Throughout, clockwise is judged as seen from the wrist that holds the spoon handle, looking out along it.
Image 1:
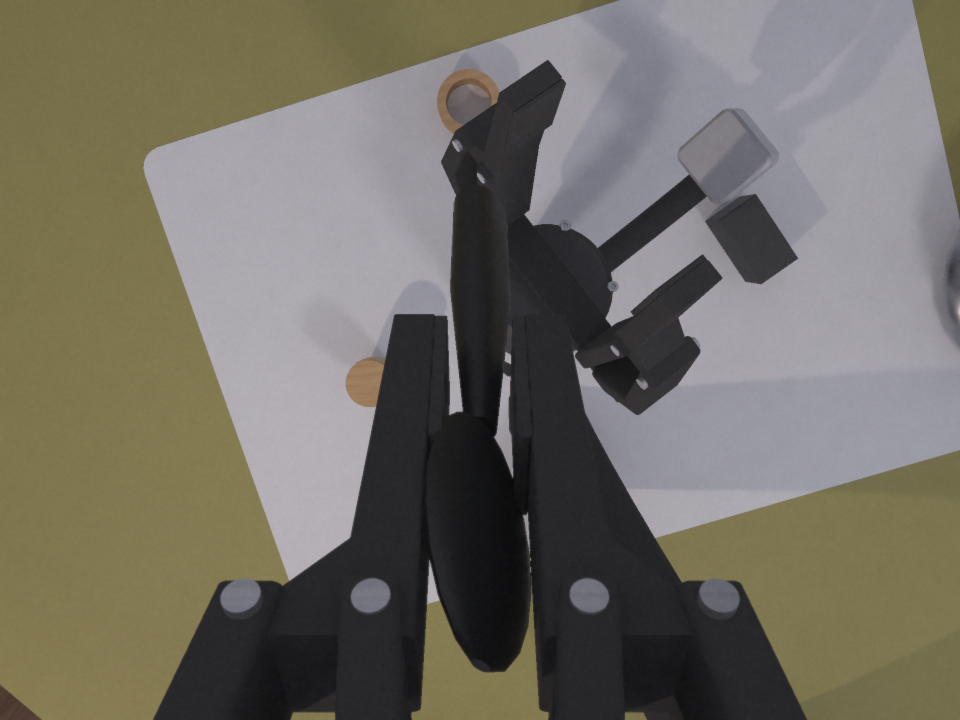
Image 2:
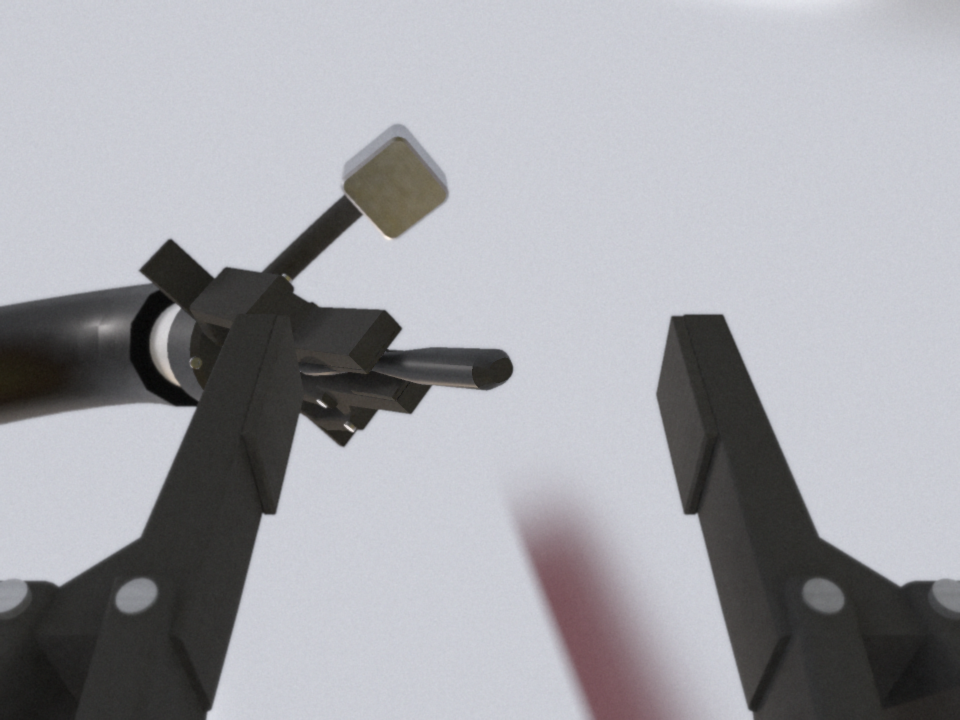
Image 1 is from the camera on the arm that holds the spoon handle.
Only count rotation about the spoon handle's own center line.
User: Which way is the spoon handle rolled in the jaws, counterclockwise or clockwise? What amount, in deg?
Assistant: counterclockwise, 32°
